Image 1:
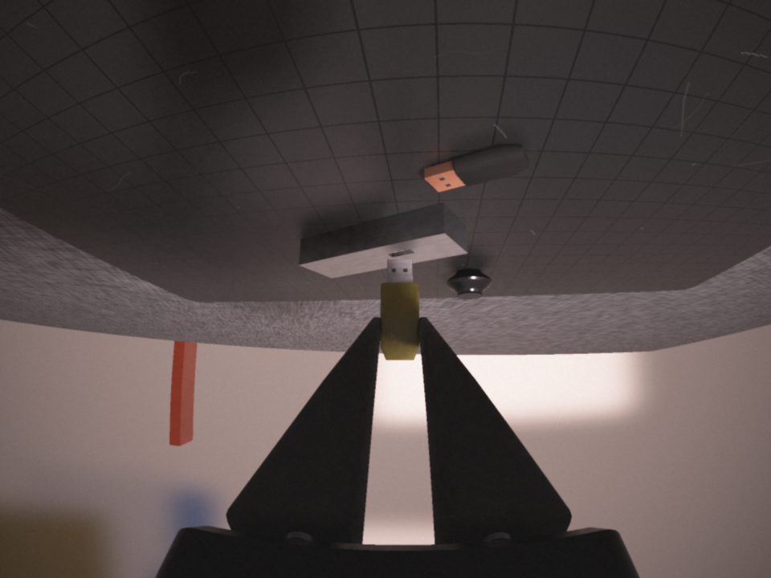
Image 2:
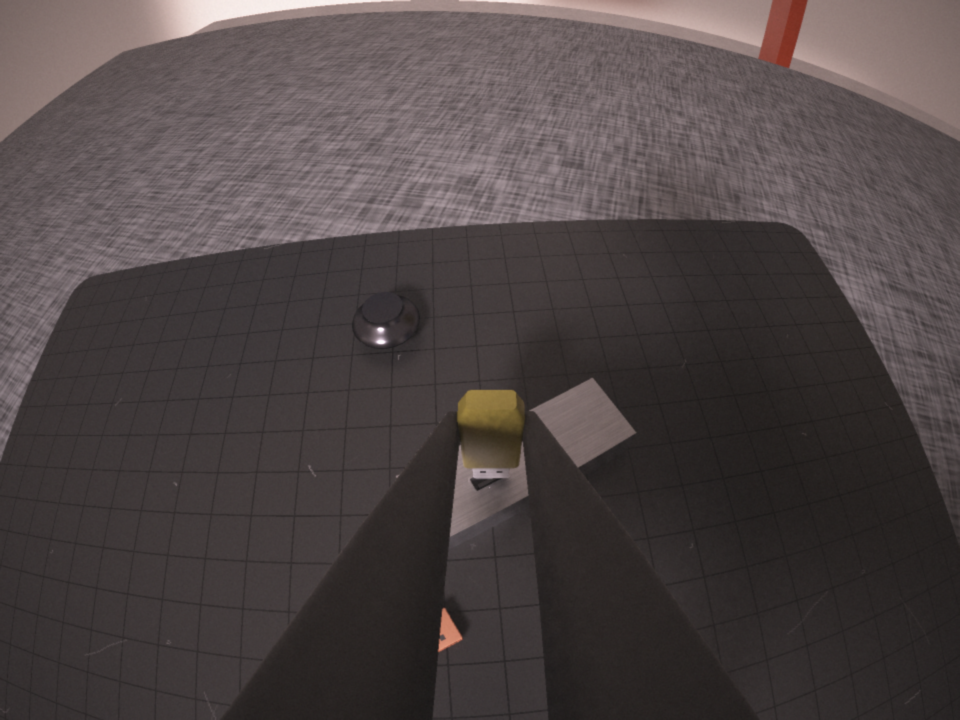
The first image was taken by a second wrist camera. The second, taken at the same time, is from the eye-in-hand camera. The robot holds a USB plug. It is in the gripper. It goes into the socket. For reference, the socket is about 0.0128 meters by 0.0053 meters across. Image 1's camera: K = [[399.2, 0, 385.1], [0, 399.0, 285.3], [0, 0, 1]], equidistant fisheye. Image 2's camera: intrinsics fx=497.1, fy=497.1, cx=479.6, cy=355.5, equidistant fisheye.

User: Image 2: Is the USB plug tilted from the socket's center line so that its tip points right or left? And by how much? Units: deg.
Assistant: 0 degrees

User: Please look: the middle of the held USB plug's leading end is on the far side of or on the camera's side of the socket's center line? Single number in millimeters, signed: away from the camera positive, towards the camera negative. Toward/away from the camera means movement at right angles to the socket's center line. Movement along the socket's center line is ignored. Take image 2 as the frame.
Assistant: 0.2

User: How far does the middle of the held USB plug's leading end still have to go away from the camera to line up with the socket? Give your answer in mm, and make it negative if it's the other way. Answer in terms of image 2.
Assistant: -0.2

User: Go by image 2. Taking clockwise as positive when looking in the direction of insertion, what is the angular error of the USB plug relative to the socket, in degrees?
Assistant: 29°

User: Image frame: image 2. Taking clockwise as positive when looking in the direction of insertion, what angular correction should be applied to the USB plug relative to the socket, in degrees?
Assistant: -29°
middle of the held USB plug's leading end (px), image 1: [399, 260]
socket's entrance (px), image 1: [401, 253]
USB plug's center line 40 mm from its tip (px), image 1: [399, 344]
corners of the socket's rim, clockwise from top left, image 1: [386, 254], [410, 249], [415, 252], [392, 257]
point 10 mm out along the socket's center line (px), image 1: [401, 273]
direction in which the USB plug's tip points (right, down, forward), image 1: [0.01, -0.96, 0.27]
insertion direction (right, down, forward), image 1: [0.01, -0.96, 0.27]
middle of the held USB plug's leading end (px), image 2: [491, 472]
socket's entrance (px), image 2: [489, 476]
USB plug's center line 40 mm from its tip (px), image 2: [491, 413]
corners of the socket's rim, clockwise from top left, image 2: [469, 479], [501, 462], [509, 474], [476, 491]
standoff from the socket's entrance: 3.5 mm
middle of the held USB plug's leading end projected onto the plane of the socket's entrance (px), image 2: [491, 476]
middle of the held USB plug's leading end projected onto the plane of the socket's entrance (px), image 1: [399, 253]

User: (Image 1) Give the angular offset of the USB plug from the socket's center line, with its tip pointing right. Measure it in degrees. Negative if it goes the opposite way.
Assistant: 0

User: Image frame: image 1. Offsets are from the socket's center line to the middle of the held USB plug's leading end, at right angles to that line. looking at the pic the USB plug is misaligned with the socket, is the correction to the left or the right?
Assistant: to the right

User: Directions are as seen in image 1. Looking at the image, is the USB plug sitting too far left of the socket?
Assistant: Yes
